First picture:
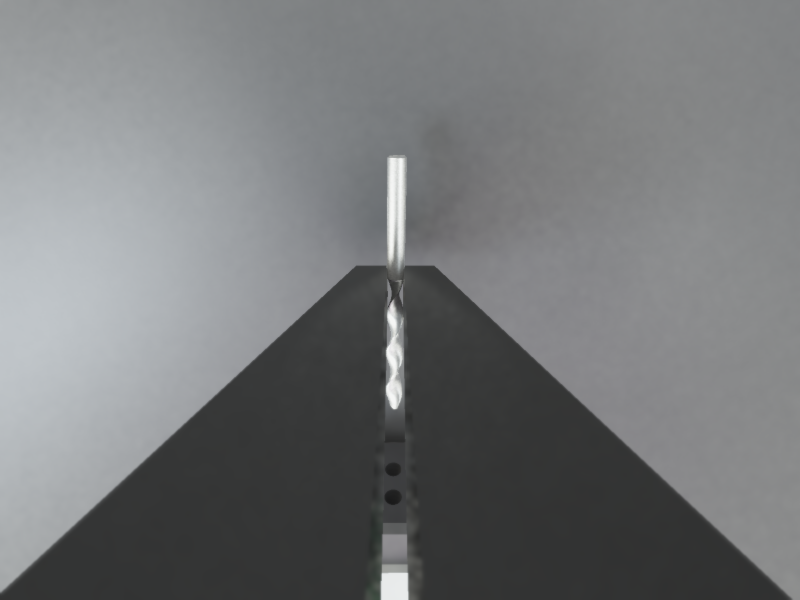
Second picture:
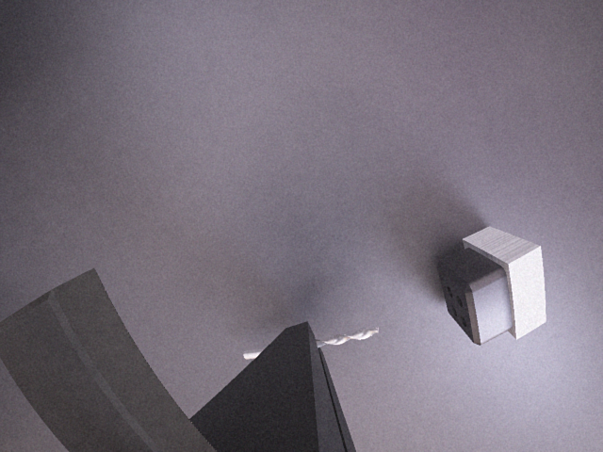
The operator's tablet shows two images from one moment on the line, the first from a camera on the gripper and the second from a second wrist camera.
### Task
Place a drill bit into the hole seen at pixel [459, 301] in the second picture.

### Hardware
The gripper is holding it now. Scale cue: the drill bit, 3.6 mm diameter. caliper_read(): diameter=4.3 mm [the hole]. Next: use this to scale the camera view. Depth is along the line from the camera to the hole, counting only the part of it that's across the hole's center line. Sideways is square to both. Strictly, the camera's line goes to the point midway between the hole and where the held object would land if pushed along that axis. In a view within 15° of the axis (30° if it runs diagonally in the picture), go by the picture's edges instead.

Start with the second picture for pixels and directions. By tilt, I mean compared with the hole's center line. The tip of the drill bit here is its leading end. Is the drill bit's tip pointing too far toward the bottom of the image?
Yes

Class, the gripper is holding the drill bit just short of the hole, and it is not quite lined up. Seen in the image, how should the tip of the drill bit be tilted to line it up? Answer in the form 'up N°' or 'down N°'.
up 7°

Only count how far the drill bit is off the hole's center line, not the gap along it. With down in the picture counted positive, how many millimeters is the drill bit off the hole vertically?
-1.9 mm

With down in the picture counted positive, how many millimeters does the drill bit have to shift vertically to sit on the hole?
1.9 mm

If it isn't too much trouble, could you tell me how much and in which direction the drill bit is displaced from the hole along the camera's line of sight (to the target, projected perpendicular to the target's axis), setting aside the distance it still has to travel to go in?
2.5 mm away from the camera

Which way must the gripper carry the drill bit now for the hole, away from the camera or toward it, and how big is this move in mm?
Toward the camera, 2.5 mm.

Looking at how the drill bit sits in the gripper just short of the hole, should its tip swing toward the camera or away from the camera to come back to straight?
Its tip should swing 10° away from the camera.
